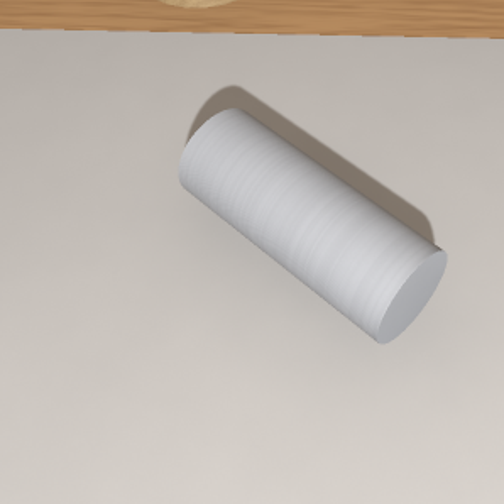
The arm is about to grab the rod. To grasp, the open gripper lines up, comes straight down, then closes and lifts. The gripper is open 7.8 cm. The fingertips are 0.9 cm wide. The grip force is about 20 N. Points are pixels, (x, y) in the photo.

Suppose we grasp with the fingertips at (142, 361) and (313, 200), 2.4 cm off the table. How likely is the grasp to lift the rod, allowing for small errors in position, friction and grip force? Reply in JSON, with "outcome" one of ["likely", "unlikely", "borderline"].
{"outcome": "unlikely"}
